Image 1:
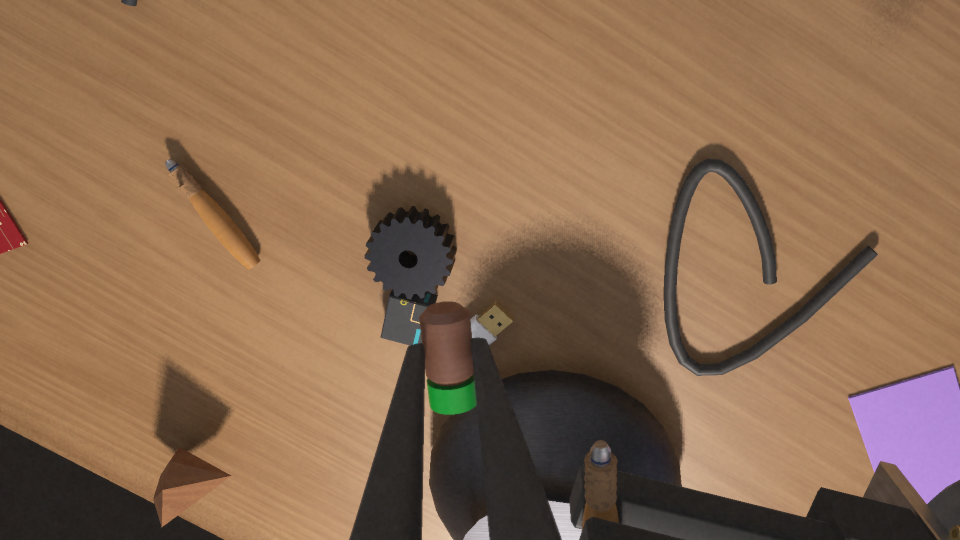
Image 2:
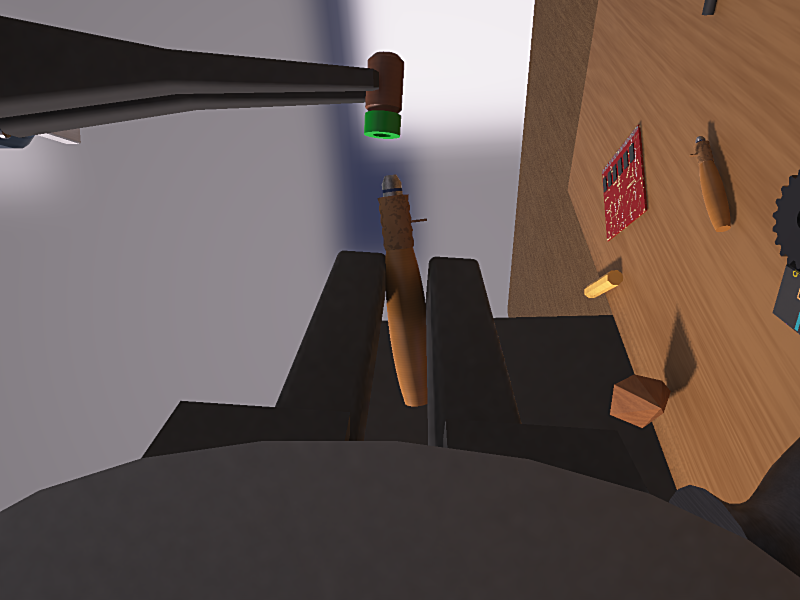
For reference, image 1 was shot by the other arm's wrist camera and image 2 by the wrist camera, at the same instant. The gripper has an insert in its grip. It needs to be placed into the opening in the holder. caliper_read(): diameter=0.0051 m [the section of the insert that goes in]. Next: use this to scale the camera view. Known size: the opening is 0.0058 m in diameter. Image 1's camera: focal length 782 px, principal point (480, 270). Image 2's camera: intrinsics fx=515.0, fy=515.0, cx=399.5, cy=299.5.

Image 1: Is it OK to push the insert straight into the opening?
No. Tilt the insert's back end 10.6° toward the camera, pivoting on its tip. Move the insert 34.3 mm left and 3.4 mm toward the camera. Then slide it straight in.
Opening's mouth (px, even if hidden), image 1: (453, 402)
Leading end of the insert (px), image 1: (600, 444)
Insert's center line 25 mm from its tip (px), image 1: (600, 518)
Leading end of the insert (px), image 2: (390, 175)
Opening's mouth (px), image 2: (382, 135)
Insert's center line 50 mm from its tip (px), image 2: (413, 364)
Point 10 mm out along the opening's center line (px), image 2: (380, 167)
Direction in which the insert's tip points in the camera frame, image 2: [-0.12, -0.98, -0.15]
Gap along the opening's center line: 15.9 mm
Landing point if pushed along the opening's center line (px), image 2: (394, 110)
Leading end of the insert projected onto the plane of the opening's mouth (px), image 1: (598, 385)
